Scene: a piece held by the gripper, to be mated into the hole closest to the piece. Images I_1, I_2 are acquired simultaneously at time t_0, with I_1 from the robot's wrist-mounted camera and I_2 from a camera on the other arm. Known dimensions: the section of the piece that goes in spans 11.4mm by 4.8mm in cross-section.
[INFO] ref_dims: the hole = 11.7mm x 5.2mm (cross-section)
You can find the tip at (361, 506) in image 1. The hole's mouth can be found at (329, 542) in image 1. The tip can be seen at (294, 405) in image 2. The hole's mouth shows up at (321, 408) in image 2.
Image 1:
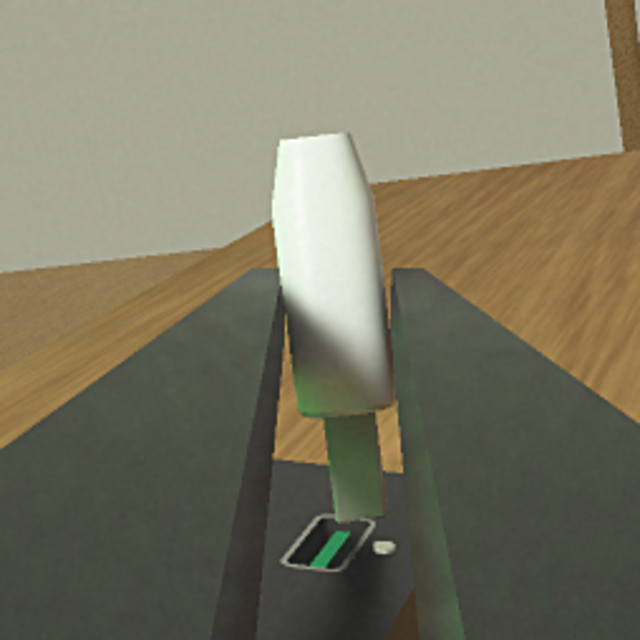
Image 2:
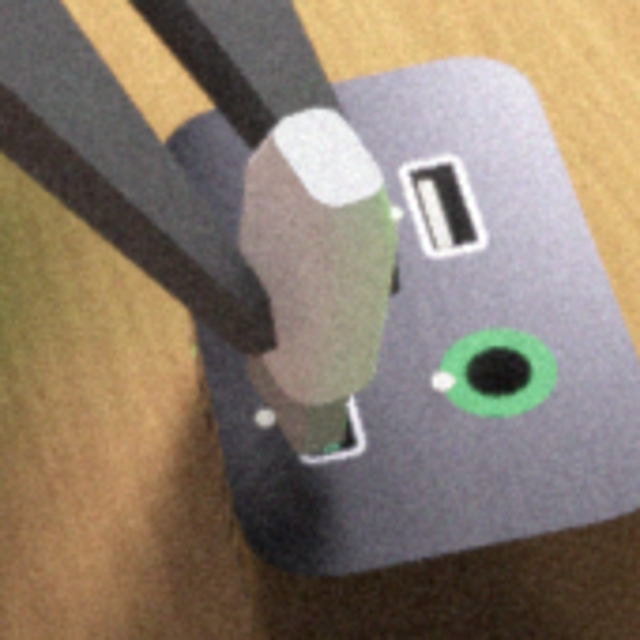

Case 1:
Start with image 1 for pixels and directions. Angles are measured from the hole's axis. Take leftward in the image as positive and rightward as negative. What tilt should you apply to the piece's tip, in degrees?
7.1°

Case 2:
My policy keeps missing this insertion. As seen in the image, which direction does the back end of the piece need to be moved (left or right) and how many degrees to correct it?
Right, 7.1 degrees

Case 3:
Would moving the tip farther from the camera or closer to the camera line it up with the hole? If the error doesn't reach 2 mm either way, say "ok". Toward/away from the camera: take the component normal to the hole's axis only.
ok

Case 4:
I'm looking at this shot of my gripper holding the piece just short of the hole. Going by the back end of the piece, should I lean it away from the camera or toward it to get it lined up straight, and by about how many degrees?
Toward the camera, 8.7°

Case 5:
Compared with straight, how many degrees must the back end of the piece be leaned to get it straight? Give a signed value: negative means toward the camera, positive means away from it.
-8.7°

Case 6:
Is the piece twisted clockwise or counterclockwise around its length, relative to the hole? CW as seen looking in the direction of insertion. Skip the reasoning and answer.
Counterclockwise

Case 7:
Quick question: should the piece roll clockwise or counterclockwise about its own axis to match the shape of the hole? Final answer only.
Clockwise

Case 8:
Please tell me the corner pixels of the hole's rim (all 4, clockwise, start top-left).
(322, 516), (372, 522), (337, 570), (284, 563)

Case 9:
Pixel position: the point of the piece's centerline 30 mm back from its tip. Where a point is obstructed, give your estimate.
(322, 194)

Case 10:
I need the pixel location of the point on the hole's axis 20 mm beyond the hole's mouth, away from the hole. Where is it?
(329, 341)

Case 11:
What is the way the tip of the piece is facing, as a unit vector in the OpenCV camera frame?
[0.12, 0.98, 0.12]

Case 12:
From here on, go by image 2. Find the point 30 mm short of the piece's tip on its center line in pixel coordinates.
(322, 198)

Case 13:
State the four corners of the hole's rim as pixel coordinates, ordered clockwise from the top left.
(283, 369), (336, 359), (360, 449), (306, 460)

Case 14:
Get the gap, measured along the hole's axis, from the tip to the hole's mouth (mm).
3.3 mm

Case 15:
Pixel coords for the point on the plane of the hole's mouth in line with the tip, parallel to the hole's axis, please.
(298, 428)

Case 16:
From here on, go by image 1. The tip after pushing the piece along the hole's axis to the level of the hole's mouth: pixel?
(361, 538)
